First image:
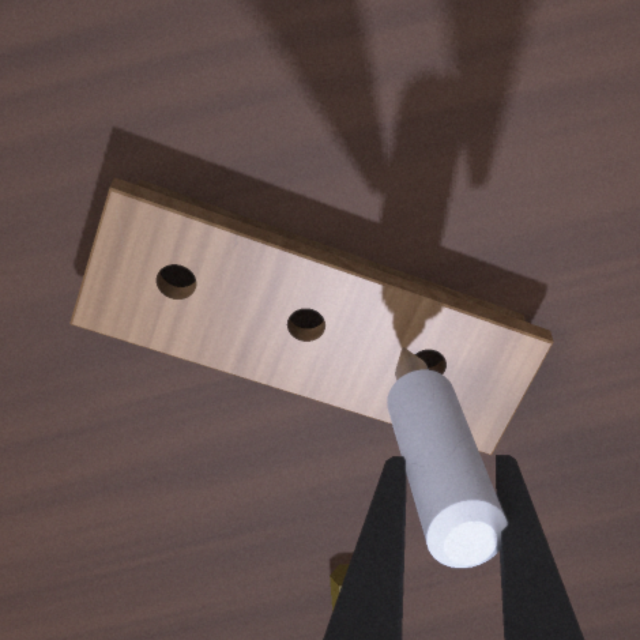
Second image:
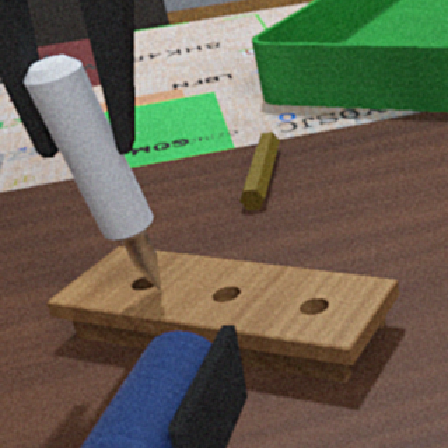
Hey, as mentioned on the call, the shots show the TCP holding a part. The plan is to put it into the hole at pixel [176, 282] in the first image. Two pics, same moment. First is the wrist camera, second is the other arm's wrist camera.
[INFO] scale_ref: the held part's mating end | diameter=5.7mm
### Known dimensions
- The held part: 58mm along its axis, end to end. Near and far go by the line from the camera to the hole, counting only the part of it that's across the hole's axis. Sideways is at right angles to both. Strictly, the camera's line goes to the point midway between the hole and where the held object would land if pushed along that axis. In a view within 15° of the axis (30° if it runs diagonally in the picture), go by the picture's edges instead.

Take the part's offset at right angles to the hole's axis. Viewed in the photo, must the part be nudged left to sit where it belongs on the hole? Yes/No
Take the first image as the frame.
Yes

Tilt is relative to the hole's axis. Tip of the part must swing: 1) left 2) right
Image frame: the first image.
2

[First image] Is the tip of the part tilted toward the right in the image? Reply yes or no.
no

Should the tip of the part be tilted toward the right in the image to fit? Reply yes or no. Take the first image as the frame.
yes

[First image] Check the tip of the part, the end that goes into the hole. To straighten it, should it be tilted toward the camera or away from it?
Toward the camera

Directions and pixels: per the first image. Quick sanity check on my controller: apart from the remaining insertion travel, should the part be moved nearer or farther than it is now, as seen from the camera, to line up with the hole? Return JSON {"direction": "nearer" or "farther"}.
{"direction": "nearer"}

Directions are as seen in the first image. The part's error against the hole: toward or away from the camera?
Away

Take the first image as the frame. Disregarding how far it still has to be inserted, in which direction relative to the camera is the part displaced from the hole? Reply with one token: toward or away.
away
